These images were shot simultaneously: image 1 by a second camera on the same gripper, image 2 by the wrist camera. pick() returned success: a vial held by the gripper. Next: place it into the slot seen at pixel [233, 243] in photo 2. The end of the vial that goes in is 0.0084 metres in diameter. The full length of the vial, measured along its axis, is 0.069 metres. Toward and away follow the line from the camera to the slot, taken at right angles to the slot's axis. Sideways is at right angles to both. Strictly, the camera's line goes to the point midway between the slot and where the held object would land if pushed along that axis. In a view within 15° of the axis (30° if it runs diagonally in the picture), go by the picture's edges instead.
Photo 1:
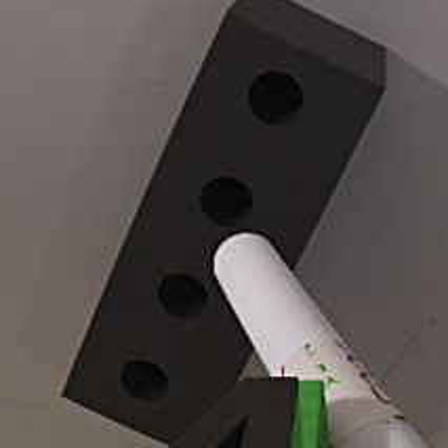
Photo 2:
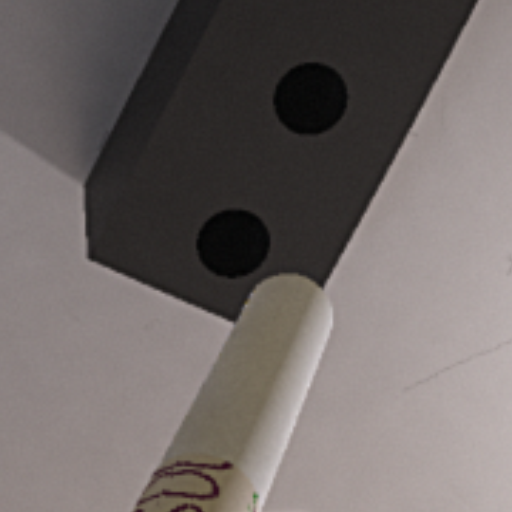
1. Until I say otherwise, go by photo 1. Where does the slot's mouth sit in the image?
(275, 98)
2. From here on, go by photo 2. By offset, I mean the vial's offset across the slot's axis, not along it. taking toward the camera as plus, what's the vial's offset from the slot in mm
+8.9 mm
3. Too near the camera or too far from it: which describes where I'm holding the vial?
Too near the camera.
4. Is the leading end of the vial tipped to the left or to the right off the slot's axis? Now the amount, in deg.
20.1° right
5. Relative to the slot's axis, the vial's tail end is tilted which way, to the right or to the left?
left
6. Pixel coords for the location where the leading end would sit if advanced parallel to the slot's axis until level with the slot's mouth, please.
(233, 174)
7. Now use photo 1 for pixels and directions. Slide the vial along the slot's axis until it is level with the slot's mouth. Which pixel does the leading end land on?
(278, 150)
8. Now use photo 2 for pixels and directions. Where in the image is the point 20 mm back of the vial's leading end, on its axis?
(246, 409)
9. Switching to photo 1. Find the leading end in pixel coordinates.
(243, 261)
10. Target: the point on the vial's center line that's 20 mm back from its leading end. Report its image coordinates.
(282, 322)
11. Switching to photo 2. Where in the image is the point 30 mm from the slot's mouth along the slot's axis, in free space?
(267, 335)
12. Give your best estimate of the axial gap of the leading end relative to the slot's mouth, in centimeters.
4.55
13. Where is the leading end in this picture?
(291, 309)
